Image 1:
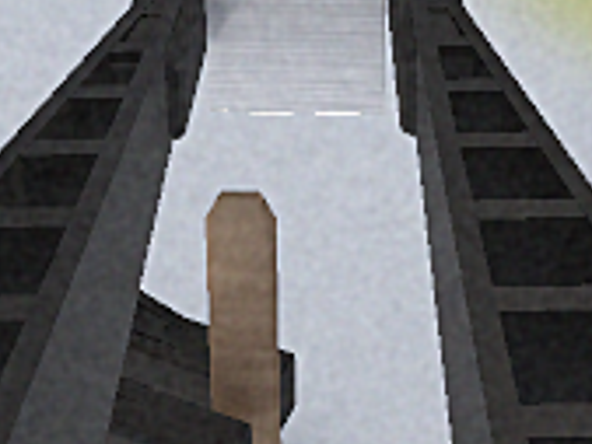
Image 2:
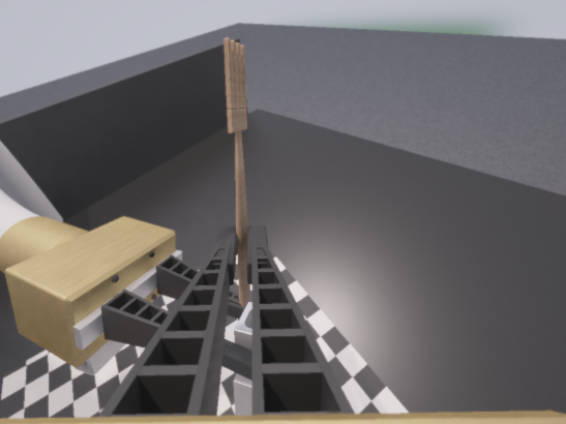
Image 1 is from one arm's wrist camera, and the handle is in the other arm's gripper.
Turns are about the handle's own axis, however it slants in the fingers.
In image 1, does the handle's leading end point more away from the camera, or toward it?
Toward

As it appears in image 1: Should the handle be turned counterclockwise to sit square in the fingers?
No

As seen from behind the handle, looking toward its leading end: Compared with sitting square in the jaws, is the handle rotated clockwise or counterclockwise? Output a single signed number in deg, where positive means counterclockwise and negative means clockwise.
-20
